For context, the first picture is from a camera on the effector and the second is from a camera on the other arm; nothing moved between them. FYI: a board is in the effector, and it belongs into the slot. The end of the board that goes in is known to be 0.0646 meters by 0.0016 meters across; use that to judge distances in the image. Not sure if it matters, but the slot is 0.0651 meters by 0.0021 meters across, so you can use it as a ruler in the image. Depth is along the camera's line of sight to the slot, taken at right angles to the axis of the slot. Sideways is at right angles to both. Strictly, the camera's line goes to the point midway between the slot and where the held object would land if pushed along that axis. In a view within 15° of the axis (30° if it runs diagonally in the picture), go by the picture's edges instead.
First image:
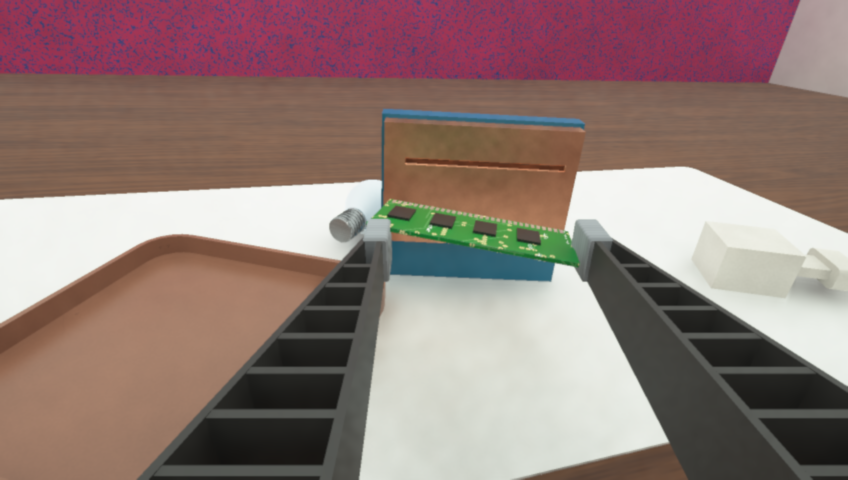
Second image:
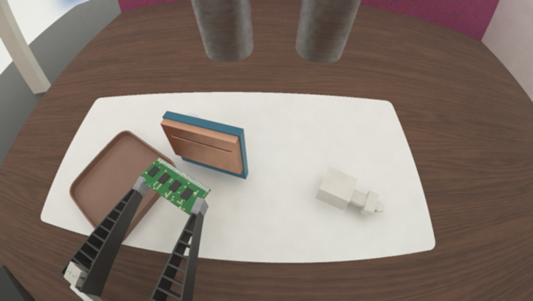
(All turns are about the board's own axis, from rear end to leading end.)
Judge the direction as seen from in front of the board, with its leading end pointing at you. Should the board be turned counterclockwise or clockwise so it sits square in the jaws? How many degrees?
Clockwise, 8°
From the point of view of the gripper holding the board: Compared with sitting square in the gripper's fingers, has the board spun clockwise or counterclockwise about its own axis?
Clockwise
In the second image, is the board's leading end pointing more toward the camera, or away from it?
Away
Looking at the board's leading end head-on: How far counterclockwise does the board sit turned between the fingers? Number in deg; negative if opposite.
8
